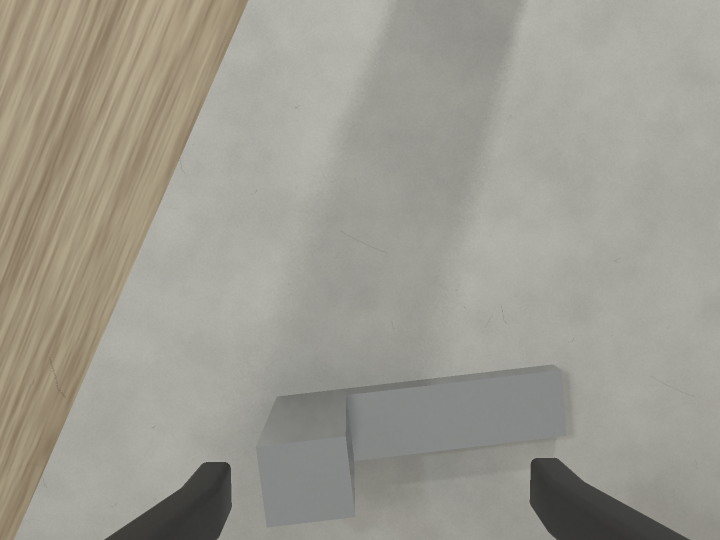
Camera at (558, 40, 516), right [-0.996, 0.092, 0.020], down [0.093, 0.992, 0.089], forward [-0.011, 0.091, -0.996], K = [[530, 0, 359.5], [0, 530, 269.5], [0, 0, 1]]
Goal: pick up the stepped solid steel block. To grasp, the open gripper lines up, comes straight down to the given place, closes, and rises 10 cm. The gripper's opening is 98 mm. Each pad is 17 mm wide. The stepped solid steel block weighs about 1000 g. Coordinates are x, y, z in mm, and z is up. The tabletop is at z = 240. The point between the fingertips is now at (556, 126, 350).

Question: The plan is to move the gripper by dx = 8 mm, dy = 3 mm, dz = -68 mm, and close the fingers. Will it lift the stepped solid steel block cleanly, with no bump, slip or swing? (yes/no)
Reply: yes
